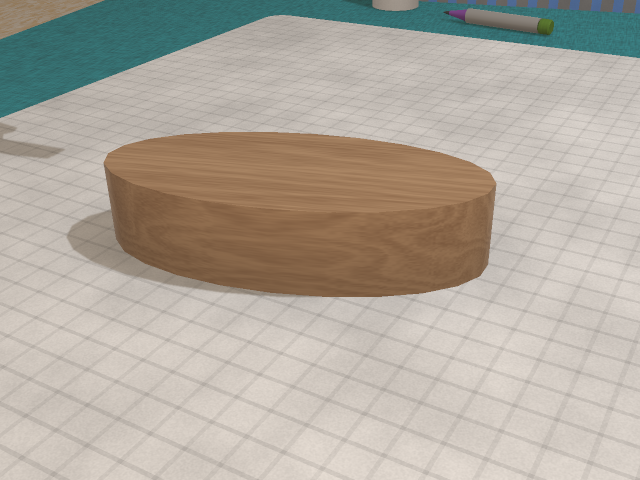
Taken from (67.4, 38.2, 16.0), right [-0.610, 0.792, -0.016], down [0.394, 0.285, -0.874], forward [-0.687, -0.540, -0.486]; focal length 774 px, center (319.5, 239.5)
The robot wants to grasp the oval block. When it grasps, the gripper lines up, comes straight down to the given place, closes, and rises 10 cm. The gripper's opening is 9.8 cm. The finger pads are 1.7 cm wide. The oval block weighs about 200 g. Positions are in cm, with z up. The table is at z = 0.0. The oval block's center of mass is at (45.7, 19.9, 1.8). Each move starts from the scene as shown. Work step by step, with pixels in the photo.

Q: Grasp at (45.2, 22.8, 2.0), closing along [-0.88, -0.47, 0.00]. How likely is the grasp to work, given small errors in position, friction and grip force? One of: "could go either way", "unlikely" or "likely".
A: Open fingertips: (342, 282) and (372, 166)
Their height above the table: 2.0 cm
Way in: clear.
The fingers overlap it by 1.6 cm from their tips.
Width at the pads: 7.1 cm
Once gripped, the pads press on it about 5° from head-on.
Weight: about 200 g
Center of mass: (293, 207), 2.8 cm horizontally from the middle of where it's gripped
The pads can hold that.
Answer: likely

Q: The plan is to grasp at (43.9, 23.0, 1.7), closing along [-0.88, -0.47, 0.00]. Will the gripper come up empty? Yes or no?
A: Open fingertips: (369, 276) and (392, 164)
Their height above the table: 1.7 cm
Way in: clear.
The fingers overlap it by 1.9 cm from their tips.
Width at the pads: 6.8 cm
Once gripped, the pads press on it about 10° from head-on.
Weight: about 200 g
Center of mass: (293, 207), 3.6 cm horizontally from the middle of where it's gripped
The pads can hold that.
Answer: No

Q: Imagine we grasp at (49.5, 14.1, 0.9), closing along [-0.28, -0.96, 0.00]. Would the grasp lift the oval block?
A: Open fingertips: (88, 184) and (185, 271)
Their height above the table: 0.9 cm
Way in: clear.
The fingers overlap it by 2.6 cm from their tips.
They meet a corner or a slope.
That's too steep for friction to hold.
Answer: No

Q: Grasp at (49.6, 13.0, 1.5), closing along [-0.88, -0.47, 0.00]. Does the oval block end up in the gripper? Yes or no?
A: Open fingertips: (57, 262) and (150, 158)
Their height above the table: 1.5 cm
Way in: clear.
The fingers overlap it by 2.0 cm from their tips.
They meet a corner or a slope.
That's too steep for friction to hold.
Answer: No

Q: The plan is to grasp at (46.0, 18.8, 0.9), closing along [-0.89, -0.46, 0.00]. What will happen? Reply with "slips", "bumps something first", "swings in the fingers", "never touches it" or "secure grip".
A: Open fingertips: (239, 284) and (294, 174)
Their height above the table: 0.9 cm
Way in: clear.
The fingers overlap it by 2.7 cm from their tips.
Width at the pads: 7.3 cm
Once gripped, the pads press on it head-on.
Weight: about 200 g
Center of mass: (293, 207), 1.1 cm horizontally from the middle of where it's gripped
The pads can hold that.
Answer: secure grip
